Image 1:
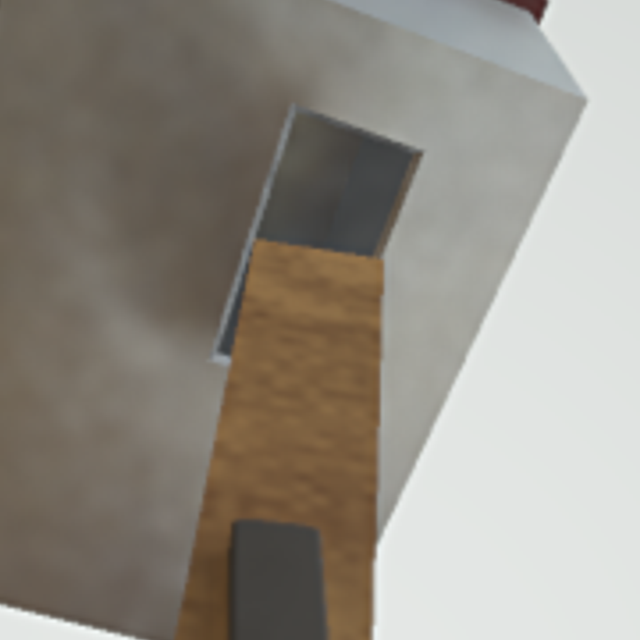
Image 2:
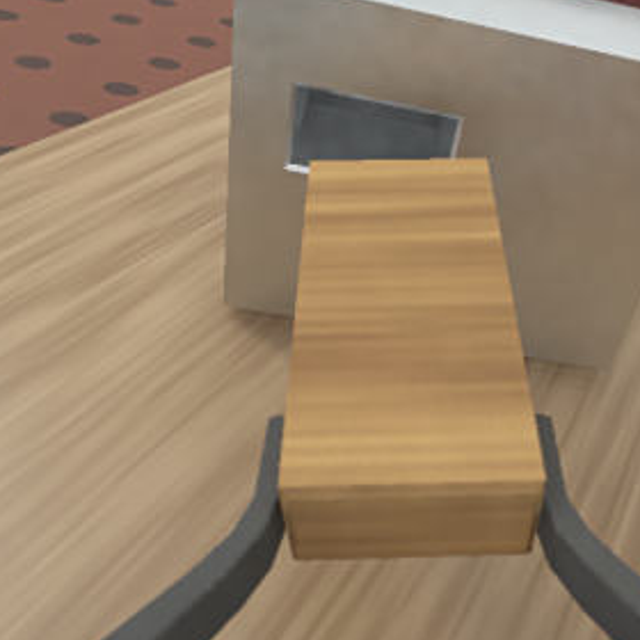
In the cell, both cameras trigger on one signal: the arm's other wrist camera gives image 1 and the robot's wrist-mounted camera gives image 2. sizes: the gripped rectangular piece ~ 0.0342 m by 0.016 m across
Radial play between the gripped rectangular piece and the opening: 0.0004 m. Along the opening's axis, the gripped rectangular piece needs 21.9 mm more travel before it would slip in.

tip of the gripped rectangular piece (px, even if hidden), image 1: (299, 372)
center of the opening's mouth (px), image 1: (310, 261)
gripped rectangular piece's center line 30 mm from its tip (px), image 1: (283, 498)
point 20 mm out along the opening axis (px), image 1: (317, 322)
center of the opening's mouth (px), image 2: (372, 143)
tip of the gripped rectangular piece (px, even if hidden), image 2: (398, 194)
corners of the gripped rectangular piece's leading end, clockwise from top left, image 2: (317, 164), (479, 161), (475, 223), (323, 226)
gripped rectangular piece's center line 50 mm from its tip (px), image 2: (405, 359)
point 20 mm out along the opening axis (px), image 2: (368, 183)
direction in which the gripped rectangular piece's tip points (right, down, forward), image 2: [-0.03, -0.77, 0.64]
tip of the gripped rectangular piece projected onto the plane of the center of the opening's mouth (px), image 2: (400, 150)
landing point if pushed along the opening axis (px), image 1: (293, 303)
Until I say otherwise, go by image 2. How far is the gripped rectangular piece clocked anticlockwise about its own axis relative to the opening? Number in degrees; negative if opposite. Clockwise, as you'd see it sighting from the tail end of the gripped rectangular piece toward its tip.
11.2
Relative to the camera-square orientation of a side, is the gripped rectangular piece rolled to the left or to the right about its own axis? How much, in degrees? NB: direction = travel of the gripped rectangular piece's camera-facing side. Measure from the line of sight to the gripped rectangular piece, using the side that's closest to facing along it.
right, 1.5 degrees
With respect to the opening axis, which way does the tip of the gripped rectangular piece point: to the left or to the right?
left
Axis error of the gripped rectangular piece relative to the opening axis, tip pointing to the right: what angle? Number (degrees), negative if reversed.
-2.8
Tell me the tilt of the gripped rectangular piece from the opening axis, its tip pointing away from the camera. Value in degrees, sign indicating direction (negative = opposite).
-5.1
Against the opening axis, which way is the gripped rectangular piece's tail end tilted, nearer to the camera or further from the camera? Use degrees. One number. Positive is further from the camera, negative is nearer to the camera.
5.1
